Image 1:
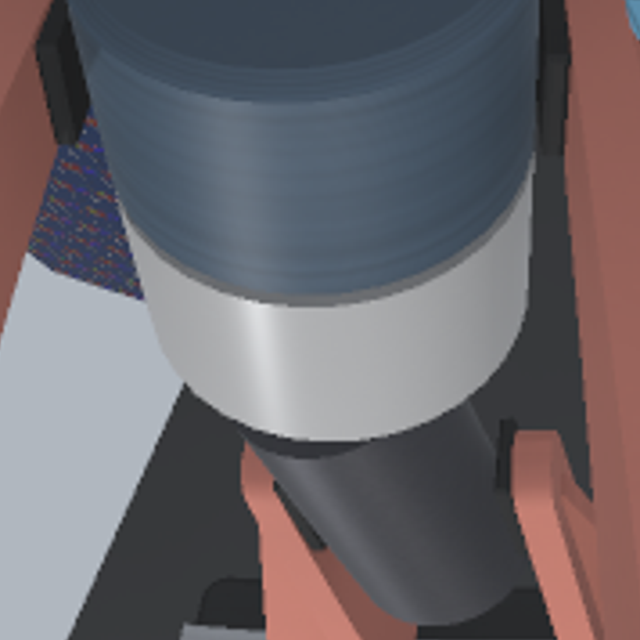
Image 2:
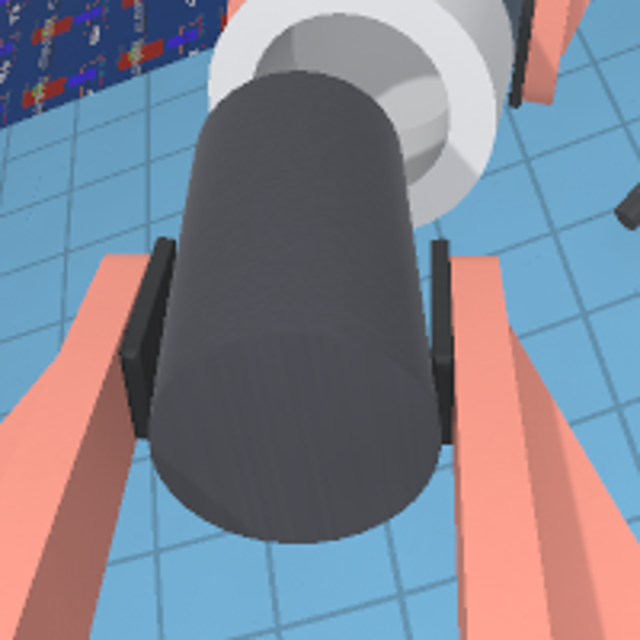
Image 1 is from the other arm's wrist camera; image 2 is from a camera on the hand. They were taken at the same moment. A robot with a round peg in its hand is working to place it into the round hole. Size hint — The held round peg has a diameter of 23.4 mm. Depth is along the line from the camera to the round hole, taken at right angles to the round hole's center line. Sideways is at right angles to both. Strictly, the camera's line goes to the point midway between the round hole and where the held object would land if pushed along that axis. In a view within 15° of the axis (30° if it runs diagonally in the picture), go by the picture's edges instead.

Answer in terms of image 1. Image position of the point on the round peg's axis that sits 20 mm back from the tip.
(383, 455)
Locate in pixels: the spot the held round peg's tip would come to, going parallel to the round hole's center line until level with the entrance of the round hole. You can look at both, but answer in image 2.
(330, 108)
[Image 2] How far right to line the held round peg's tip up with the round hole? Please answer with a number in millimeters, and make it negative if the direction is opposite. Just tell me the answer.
2.1
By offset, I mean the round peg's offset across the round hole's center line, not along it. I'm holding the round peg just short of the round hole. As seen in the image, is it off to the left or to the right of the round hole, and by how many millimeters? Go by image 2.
To the left, 2.1 mm
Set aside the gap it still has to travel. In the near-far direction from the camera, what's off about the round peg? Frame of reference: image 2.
It's too far from the camera.
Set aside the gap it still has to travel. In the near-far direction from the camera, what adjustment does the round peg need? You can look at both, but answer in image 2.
Move it nearer the camera.
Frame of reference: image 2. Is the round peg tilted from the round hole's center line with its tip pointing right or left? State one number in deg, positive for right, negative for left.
-13.5
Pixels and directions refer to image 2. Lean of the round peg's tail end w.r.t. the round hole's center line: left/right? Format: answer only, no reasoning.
right
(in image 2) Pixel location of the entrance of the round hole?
(348, 109)
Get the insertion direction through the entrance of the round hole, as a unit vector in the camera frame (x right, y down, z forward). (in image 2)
[0.17, -0.39, 0.90]
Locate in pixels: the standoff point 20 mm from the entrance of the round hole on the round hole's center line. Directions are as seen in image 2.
(307, 188)
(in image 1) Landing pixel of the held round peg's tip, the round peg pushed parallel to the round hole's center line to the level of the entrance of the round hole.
(313, 278)
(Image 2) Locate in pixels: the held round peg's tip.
(298, 165)
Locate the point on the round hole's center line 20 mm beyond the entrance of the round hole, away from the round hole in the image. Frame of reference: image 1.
(351, 391)
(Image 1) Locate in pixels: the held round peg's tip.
(326, 364)
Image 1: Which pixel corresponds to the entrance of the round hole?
(337, 281)
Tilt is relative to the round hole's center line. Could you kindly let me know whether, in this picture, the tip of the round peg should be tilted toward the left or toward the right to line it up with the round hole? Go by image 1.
The tip should be tilted toward the right.
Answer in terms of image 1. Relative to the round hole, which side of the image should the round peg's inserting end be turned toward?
Right
